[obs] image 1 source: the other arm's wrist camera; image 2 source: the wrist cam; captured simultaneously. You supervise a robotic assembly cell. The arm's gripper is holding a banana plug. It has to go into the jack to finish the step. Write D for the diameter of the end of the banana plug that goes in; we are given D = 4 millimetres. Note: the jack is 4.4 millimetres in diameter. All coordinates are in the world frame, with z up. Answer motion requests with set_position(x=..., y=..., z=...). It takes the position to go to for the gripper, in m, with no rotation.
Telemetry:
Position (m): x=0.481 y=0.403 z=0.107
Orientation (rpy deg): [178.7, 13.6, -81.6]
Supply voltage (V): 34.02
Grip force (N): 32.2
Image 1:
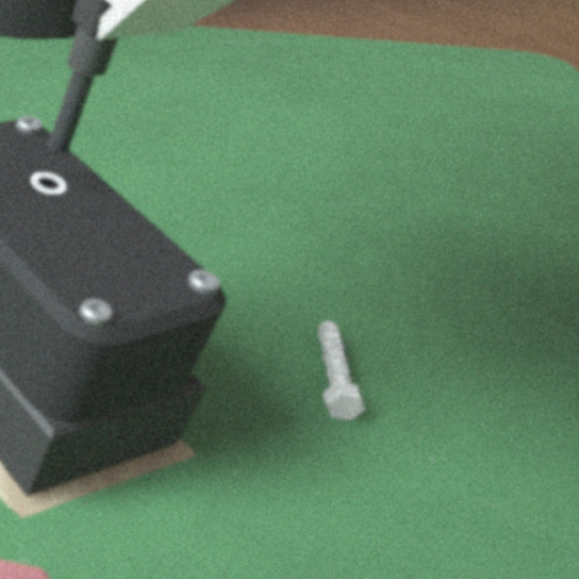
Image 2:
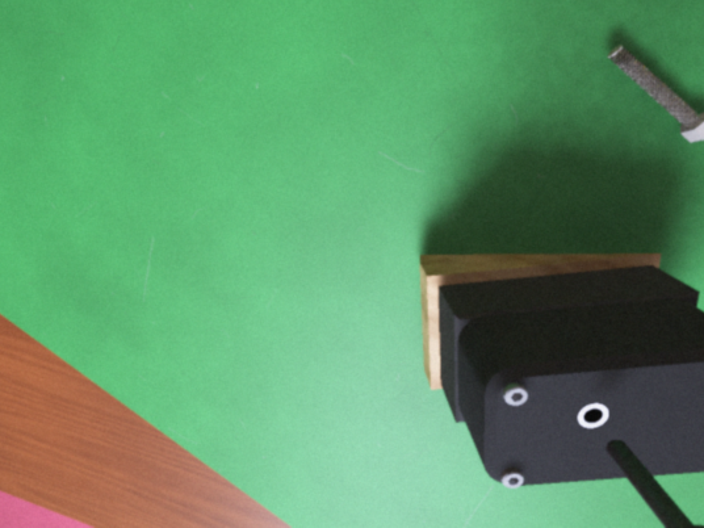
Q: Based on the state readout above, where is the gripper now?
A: x=0.481 y=0.403 z=0.107
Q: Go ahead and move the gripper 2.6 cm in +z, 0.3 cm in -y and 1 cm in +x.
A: set_position(x=0.491, y=0.400, z=0.133)
